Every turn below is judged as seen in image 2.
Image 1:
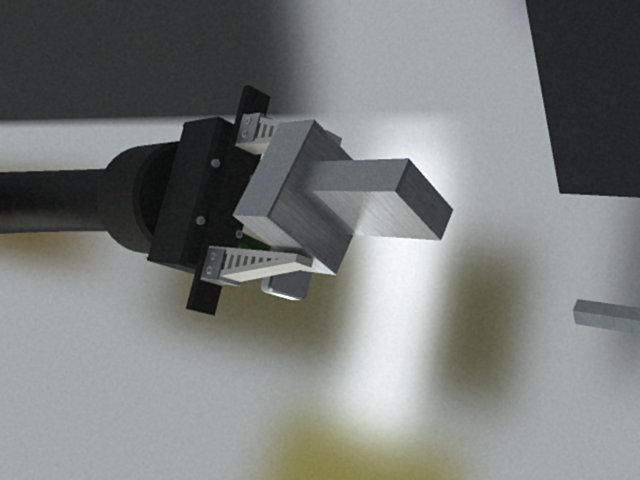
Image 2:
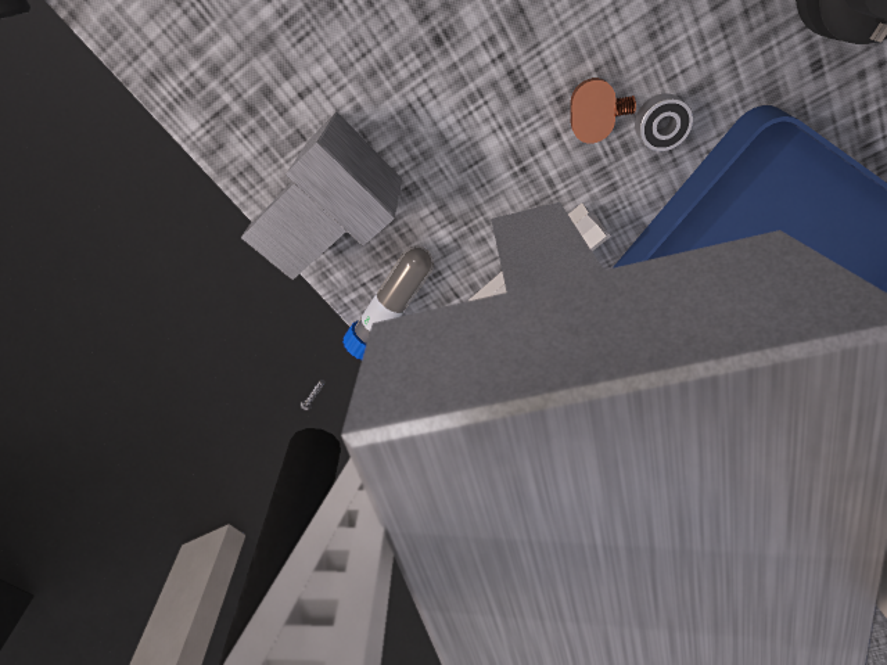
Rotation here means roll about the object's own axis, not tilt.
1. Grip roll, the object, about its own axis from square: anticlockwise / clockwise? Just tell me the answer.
anticlockwise
